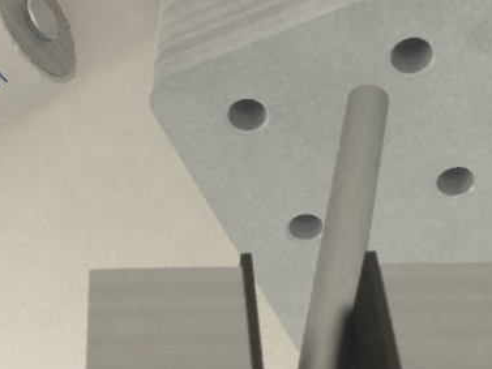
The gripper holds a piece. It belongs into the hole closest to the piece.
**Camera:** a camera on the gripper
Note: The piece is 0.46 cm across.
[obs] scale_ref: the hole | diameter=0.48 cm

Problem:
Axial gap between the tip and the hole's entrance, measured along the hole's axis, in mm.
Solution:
8.8 mm
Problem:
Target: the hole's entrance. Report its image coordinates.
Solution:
(411, 58)
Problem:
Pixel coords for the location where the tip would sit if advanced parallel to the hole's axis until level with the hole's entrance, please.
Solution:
(363, 55)
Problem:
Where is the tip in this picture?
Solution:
(368, 101)
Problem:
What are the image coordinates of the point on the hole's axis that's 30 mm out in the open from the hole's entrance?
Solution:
(438, 239)
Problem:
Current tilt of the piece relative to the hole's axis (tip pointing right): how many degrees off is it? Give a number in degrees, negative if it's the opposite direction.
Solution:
9
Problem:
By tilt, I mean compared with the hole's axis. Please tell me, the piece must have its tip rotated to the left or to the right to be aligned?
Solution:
To the left.
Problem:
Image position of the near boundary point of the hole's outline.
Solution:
(410, 40)
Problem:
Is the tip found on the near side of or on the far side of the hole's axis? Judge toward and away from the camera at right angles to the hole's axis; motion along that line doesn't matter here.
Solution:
Near side
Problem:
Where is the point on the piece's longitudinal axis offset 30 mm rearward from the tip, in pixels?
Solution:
(335, 298)
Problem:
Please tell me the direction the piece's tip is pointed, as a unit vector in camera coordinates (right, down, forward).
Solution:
[0.22, -0.78, 0.59]
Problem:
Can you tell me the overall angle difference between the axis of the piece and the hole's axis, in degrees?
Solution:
9 degrees
